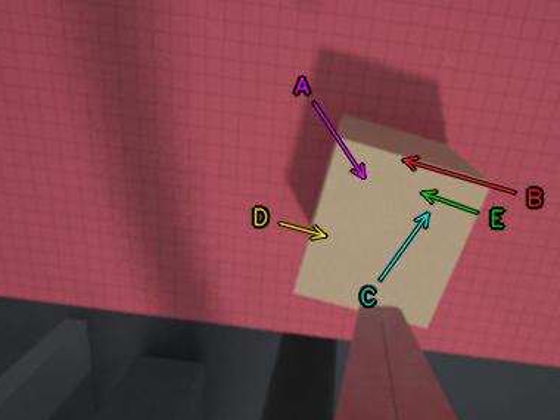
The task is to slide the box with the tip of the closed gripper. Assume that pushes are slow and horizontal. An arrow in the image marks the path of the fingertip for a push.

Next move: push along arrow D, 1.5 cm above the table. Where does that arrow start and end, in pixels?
From (279, 223) to (324, 235)

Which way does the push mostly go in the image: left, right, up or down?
right

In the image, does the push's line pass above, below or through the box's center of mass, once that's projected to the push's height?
Below it

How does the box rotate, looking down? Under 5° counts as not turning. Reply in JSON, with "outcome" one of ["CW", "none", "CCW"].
{"outcome": "CCW"}
